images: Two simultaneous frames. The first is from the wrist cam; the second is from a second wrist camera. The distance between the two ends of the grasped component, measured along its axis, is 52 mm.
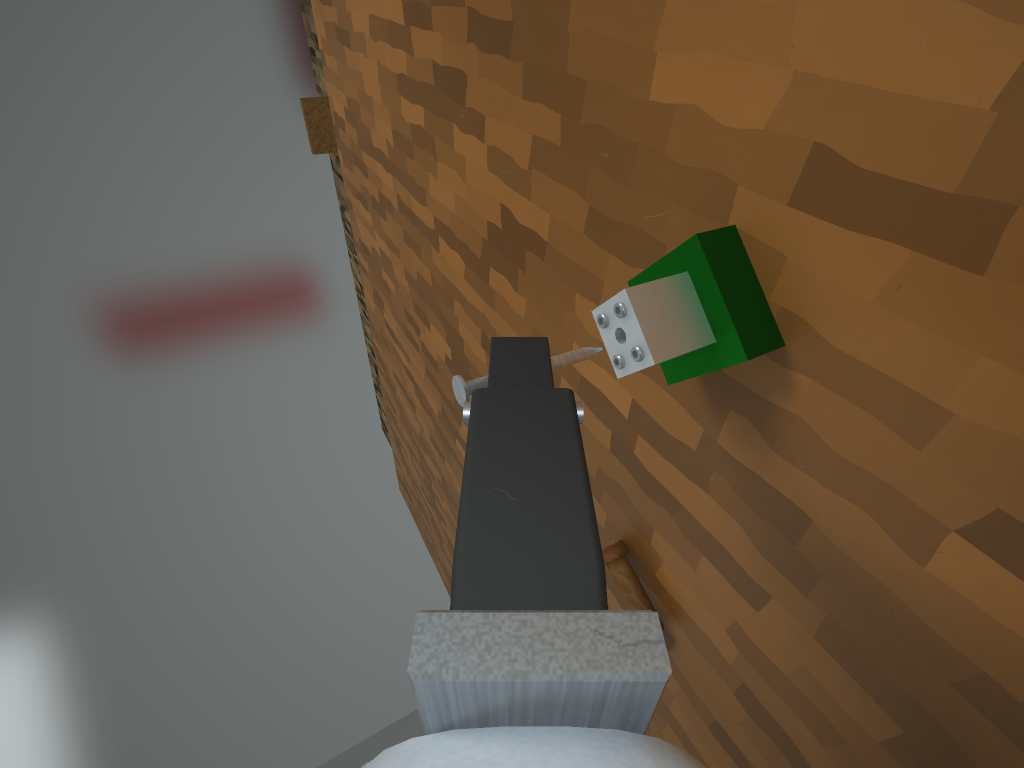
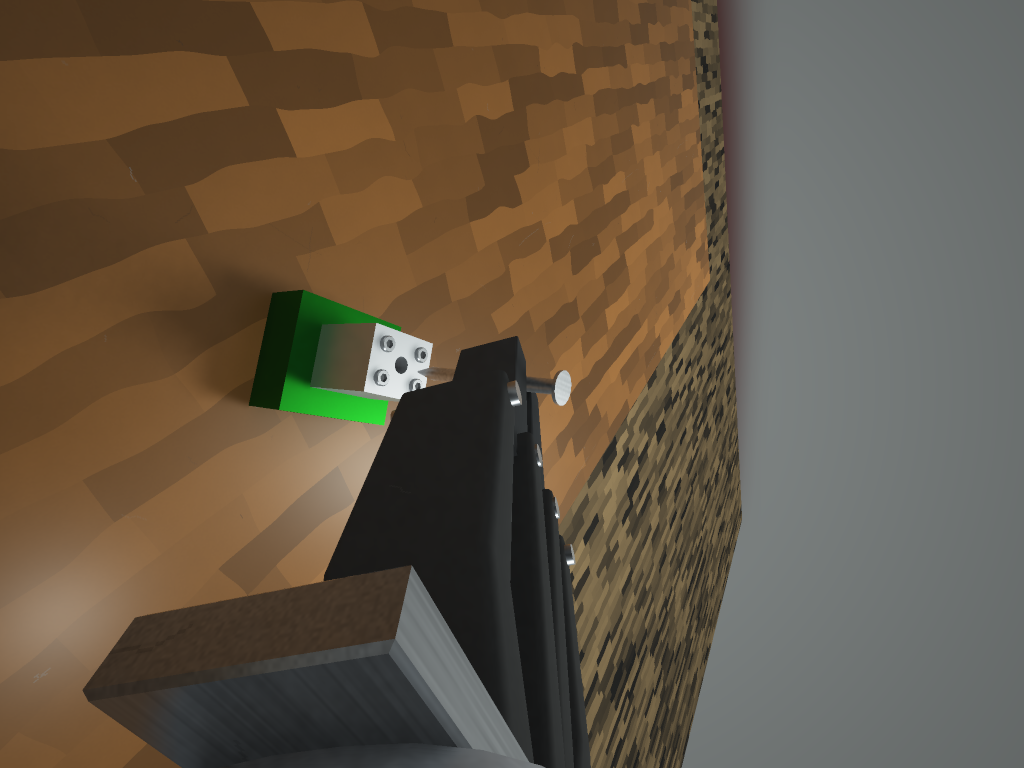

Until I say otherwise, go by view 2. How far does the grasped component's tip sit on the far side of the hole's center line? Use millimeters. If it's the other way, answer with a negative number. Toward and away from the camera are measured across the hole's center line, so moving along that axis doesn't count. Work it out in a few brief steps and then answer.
View 2: tip at (418, 371), hole at (401, 365)
View 1: tip at (602, 348), hole at (620, 335)
Let g be the gap along the axis, d the offset away from view 2's camera, and s the offset downward in view 2
s ≈ 1.9 mm
In view 2 it looks 5.3 mm out along the axis: 0.69 g + 0.73 d - 0.01 s = 5.3
In view 1 it looks 2.2 mm across the axis (down is positive): -0.96 d - 0.28 s = 2.2
Solving: g = 10.7 mm, d = -2.8 mm
=> -2.8
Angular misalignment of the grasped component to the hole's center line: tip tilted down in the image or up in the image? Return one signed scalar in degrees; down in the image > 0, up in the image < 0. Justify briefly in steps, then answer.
Tip at (418, 371)
50 mm back along its center line: (555, 387)
If it were straight, that would be at (554, 378)
The difference has a component of 8.6 px down in the image
At about 3.77 px/mm, that's 8.6 / 3.77 = 2.3 mm
Its back end leans asin(2.3 / 50) = 3° that way, so its tip points up in the image
=> -3
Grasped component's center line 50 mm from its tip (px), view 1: (466, 389)
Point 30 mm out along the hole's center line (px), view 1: (547, 359)
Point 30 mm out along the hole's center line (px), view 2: (470, 368)
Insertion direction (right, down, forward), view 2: [-0.83, -0.05, 0.56]
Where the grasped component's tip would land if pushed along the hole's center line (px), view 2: (394, 370)
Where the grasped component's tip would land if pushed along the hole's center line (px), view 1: (626, 340)
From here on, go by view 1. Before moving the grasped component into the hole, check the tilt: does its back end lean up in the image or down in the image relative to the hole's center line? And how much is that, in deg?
Up, 1°
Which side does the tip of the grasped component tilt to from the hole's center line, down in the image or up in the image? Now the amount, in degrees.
Down, 1°
